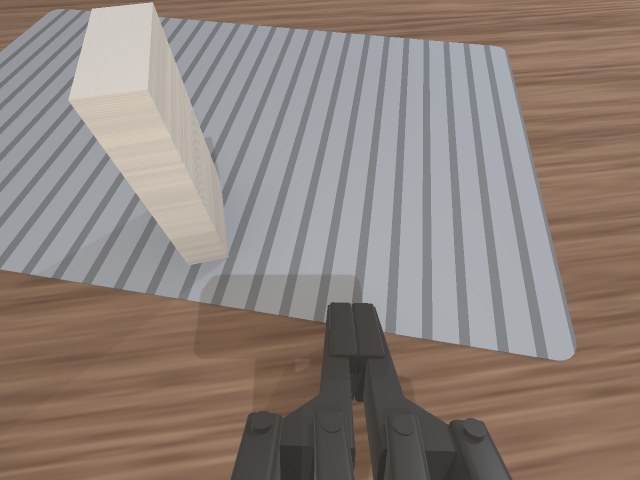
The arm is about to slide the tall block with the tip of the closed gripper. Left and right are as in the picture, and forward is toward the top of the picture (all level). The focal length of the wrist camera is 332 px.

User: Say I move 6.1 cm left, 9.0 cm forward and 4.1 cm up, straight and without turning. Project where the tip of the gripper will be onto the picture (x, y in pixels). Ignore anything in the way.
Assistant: [198, 74]

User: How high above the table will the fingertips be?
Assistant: 4.8 cm

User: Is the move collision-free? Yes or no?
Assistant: No

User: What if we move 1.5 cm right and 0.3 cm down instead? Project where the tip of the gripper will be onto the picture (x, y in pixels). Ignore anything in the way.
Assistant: [389, 326]

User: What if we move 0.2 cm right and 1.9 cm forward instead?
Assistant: [352, 277]

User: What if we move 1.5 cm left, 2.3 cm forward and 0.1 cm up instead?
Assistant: [311, 266]

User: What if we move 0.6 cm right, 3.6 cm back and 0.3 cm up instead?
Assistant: [377, 436]
